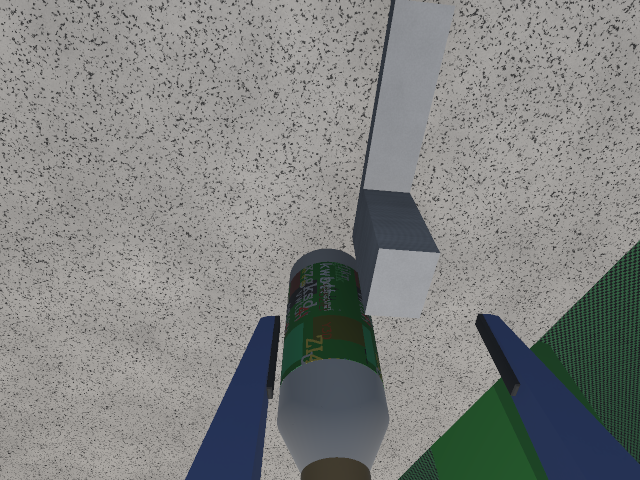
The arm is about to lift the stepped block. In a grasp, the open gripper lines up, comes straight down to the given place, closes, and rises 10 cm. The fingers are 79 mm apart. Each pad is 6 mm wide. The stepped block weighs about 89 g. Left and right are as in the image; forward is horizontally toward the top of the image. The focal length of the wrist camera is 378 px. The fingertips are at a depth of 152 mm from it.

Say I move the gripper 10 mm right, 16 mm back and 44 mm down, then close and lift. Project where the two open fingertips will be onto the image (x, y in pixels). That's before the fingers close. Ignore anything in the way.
[307, 283] and [457, 282]

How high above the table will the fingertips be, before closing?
49 mm

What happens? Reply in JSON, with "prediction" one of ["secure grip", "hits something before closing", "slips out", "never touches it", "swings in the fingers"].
{"prediction": "secure grip"}
